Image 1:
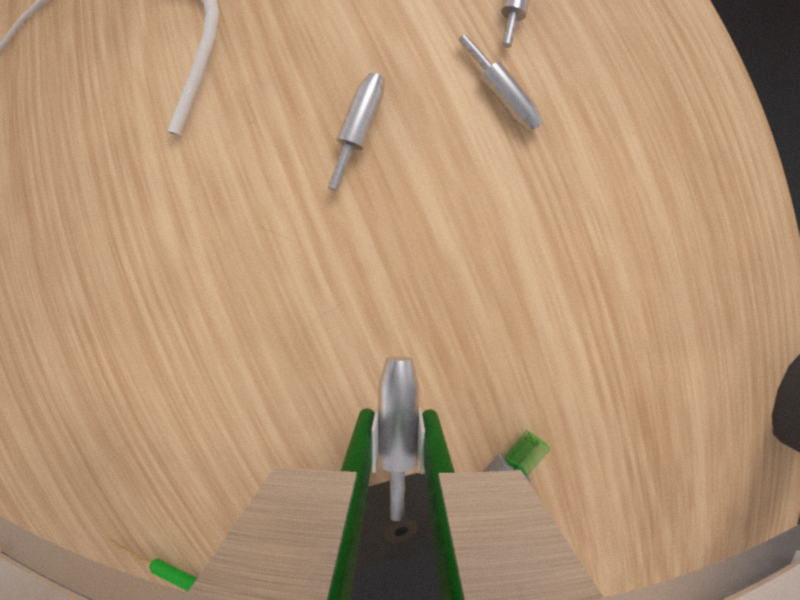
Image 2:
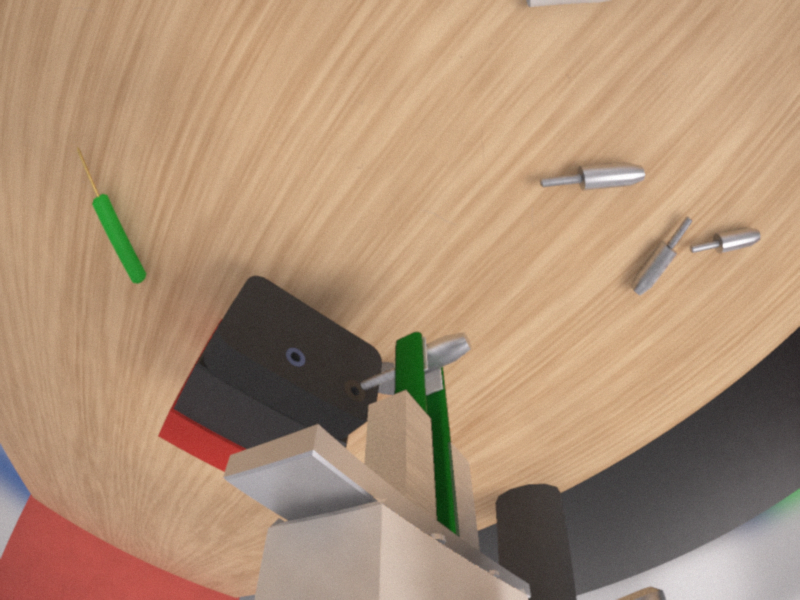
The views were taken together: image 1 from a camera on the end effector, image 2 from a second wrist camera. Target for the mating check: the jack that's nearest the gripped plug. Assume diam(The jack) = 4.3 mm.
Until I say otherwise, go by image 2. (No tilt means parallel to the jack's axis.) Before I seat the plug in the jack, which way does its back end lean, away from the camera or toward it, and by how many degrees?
Away from the camera, by 14 degrees.

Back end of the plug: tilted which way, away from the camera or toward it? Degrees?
Away from the camera, 14°

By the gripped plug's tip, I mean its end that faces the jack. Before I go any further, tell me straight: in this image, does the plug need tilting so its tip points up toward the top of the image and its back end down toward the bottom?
No
